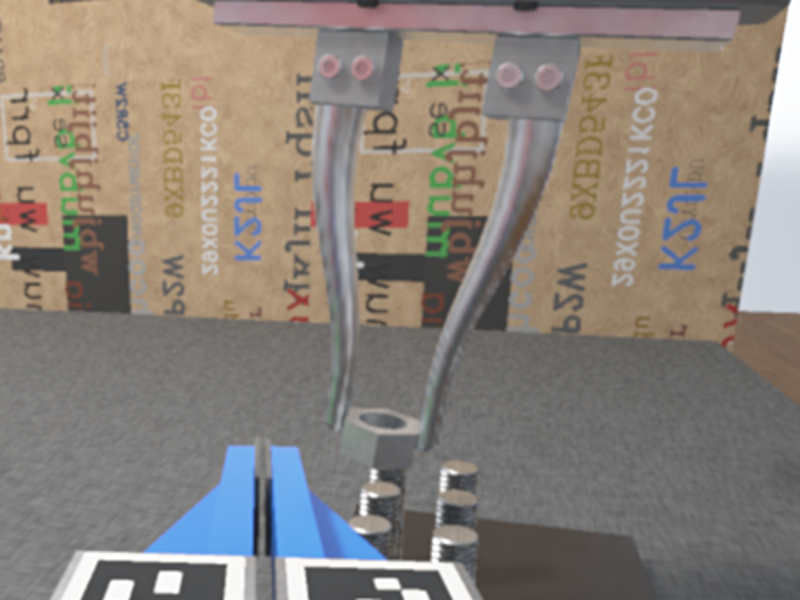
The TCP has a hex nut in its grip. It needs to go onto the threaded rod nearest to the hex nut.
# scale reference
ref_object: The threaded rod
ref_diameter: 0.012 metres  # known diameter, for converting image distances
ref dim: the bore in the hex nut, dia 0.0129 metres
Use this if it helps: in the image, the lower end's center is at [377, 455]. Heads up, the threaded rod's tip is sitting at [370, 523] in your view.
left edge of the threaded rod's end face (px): [349, 521]
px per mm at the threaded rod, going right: 3.7
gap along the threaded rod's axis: 19 mm
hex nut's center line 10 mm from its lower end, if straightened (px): [378, 420]
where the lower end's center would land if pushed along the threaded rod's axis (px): [374, 517]
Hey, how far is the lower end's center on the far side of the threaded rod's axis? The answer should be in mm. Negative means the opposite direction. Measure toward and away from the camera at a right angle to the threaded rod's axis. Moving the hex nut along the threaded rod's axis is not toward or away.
4
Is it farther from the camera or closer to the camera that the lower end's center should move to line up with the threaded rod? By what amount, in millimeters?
closer, 4 mm
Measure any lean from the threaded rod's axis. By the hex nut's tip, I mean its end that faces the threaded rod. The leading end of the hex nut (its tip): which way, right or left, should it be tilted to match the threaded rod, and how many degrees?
Right, 6°
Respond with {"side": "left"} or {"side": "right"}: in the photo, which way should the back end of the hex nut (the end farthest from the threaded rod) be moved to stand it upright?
{"side": "left"}
